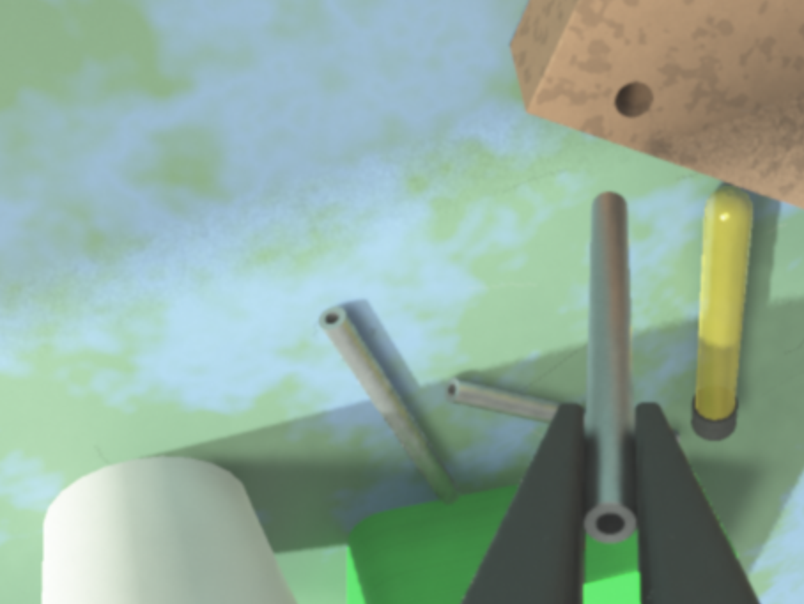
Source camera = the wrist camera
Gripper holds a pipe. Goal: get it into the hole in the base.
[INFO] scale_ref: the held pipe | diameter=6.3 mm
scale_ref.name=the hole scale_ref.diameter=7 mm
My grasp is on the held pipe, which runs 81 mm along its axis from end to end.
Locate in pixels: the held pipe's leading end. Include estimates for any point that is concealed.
x=609, y=208

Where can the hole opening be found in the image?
x=633, y=100

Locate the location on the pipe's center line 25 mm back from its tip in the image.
x=609, y=281

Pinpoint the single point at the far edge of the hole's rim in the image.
x=638, y=116

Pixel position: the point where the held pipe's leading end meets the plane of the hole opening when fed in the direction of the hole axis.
x=587, y=133

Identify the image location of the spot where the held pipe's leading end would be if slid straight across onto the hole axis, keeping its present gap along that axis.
x=660, y=174

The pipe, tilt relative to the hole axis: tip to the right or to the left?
Right

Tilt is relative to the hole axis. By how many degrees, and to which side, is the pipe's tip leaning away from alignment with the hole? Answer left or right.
7 degrees, right

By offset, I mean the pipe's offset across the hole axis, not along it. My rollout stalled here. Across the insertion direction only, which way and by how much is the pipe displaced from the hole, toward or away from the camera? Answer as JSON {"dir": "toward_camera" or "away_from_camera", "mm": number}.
{"dir": "away_from_camera", "mm": 3.3}

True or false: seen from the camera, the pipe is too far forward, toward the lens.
False

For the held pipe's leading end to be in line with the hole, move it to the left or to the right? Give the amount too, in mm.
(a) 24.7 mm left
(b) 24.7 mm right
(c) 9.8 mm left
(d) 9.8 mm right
d

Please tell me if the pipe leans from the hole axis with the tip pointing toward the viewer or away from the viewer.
Away
